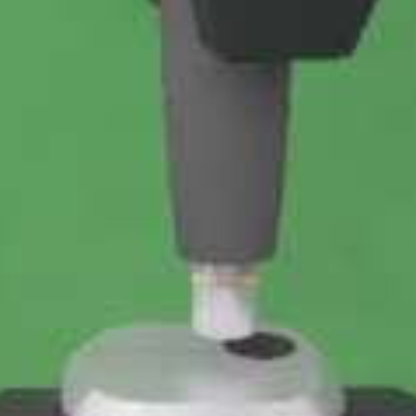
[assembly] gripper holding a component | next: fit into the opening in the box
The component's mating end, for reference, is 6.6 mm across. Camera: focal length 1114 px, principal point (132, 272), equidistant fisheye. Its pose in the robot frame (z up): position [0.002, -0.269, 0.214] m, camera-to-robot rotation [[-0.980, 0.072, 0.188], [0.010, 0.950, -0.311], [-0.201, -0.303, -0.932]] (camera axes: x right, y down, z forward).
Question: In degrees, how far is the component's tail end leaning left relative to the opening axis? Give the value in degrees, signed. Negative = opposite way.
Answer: 1
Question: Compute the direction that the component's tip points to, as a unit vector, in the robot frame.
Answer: [0.10, 0.84, -0.54]
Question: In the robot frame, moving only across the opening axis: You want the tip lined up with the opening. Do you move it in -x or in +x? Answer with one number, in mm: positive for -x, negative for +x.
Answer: 3
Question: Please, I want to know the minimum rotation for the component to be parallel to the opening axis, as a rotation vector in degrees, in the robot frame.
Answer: [-3, -1, -1]
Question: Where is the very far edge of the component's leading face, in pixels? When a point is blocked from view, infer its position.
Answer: (226, 318)
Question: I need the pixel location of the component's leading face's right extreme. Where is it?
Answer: (258, 329)
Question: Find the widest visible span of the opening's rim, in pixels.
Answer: 74 px
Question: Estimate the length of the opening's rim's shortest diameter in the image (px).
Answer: 28 px
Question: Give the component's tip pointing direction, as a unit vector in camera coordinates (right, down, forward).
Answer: [0.02, 0.97, 0.26]
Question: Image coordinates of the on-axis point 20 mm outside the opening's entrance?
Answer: (267, 152)
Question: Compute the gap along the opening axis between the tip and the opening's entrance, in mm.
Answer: 2 mm
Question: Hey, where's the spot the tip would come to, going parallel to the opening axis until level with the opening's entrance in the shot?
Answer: (225, 348)
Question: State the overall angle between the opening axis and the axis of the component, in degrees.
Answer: 3 degrees
